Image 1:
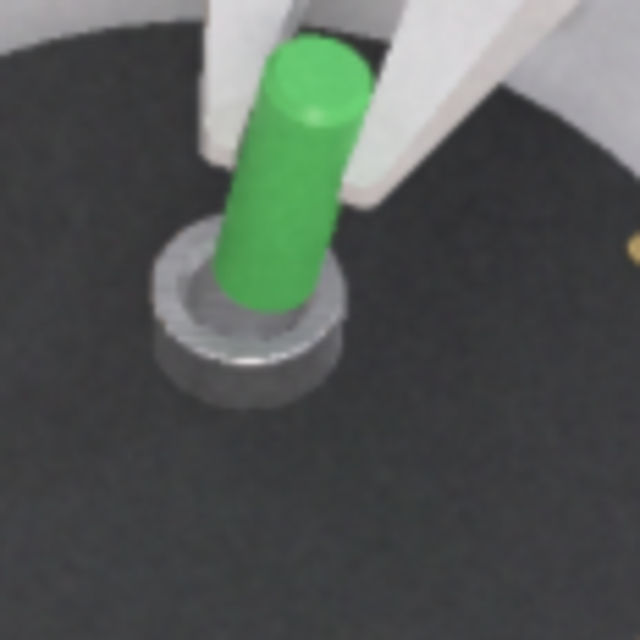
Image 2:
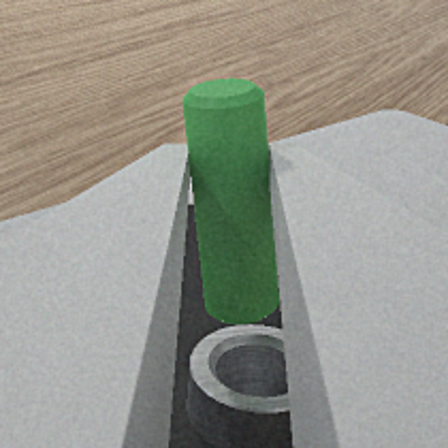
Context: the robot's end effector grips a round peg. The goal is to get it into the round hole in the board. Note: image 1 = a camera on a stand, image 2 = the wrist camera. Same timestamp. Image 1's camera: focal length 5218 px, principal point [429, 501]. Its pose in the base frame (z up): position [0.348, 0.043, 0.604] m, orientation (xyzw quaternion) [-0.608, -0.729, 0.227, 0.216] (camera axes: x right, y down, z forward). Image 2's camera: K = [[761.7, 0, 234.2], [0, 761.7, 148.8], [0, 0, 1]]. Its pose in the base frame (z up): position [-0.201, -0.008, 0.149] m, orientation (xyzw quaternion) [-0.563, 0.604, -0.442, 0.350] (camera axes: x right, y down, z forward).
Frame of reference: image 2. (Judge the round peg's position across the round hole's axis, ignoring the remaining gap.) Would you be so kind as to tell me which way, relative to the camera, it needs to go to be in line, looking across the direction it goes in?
Toward the camera

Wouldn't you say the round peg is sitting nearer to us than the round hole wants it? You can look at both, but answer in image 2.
No

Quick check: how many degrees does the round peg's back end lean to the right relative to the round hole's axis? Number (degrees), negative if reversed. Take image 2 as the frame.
-9
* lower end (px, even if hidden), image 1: [263, 274]
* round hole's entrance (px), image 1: [247, 285]
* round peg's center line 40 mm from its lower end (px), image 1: [314, 91]
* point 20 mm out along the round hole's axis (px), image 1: [249, 189]
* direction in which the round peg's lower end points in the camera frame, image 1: [-0.19, 0.54, 0.82]
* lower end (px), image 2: [242, 308]
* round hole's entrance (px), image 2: [258, 363]
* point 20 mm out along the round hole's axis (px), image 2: [268, 271]
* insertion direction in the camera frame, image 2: [-0.07, 0.93, 0.36]
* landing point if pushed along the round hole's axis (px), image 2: [239, 347]
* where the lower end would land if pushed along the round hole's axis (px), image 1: [263, 317]

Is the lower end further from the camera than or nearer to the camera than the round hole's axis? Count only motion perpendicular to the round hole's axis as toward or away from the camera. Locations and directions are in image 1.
nearer

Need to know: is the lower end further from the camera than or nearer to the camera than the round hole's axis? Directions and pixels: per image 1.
nearer
